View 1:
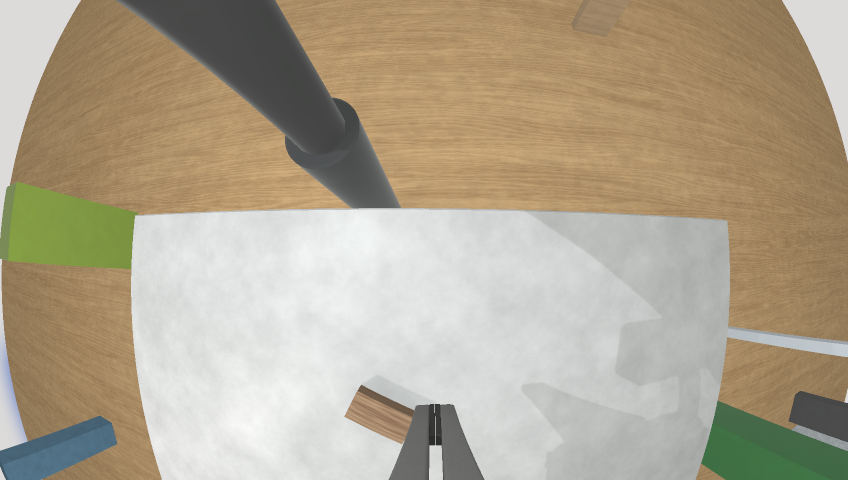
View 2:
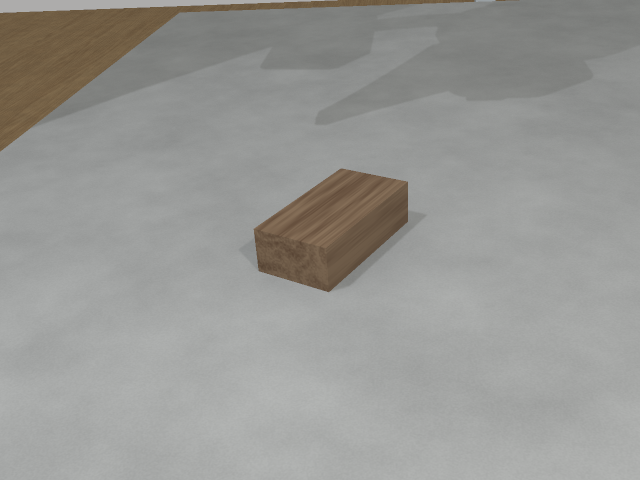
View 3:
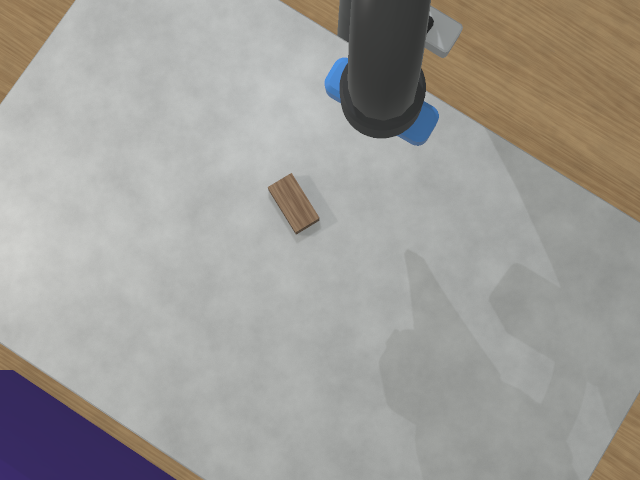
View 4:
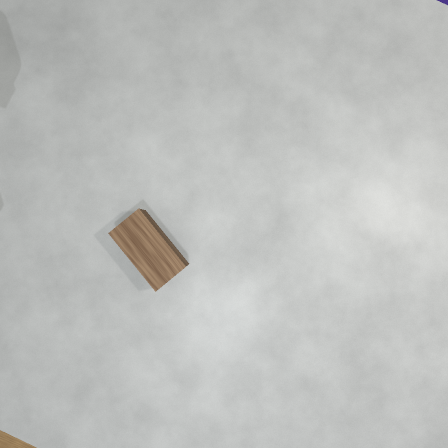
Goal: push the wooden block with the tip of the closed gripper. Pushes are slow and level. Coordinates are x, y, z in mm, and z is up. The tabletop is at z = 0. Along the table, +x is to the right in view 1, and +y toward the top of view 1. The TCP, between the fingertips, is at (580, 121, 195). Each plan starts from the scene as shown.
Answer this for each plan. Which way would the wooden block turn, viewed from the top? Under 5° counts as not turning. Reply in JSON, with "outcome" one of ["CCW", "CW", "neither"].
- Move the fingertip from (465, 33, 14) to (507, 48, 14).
{"outcome": "CW"}
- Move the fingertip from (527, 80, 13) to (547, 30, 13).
{"outcome": "CW"}
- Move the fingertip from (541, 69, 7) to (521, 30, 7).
{"outcome": "CCW"}
